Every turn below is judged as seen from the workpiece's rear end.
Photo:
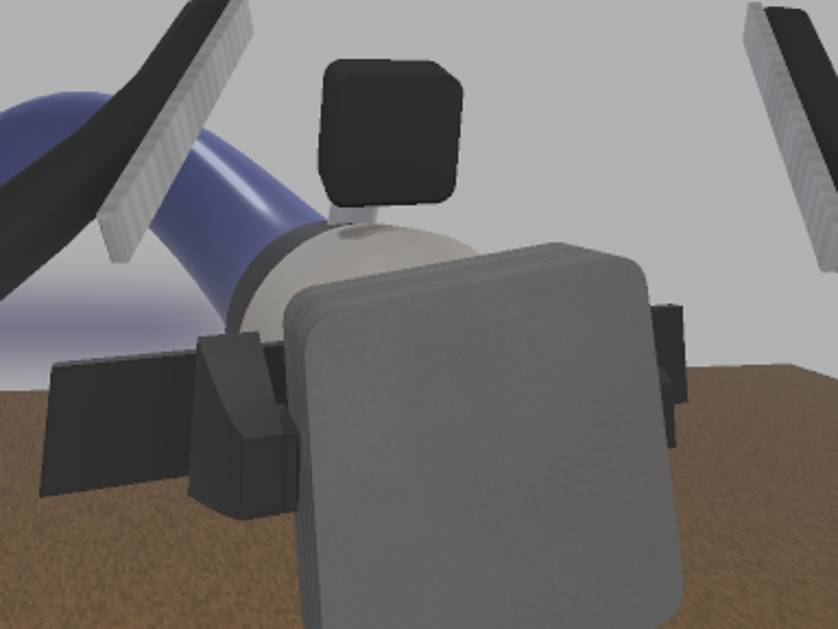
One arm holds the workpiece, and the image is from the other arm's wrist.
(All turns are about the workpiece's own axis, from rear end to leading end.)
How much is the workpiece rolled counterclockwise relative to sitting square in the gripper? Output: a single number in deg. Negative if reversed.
-6
